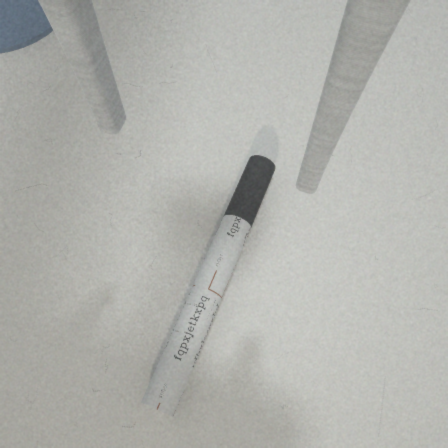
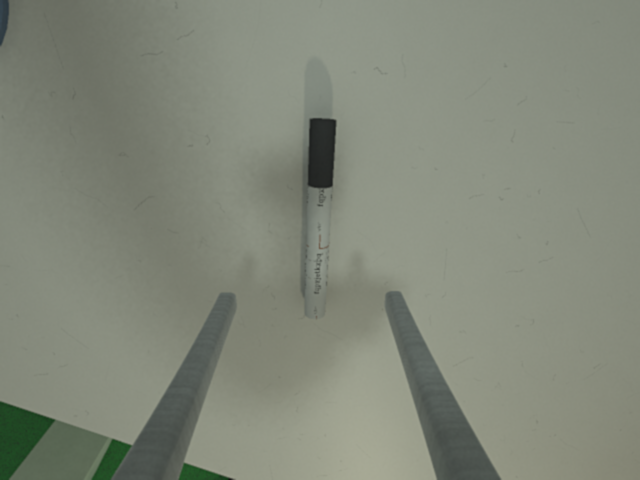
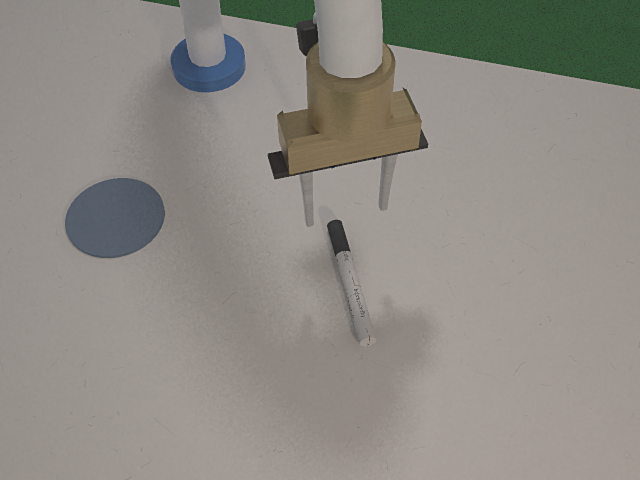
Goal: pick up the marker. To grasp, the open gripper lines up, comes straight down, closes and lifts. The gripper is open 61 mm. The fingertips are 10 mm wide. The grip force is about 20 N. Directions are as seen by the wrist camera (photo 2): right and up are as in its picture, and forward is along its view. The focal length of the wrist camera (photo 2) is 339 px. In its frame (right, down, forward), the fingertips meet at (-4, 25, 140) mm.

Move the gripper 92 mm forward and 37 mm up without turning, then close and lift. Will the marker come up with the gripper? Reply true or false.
true

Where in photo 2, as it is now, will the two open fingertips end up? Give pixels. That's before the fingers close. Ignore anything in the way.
(269, 222) and (358, 222)

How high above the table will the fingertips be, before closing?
6 mm

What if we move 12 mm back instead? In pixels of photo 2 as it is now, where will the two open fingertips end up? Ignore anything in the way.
(228, 306) and (390, 305)

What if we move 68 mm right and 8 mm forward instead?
(398, 297) and (538, 296)

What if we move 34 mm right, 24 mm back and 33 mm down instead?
(319, 411) and (498, 409)

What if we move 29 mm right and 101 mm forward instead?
(312, 275) and (398, 274)
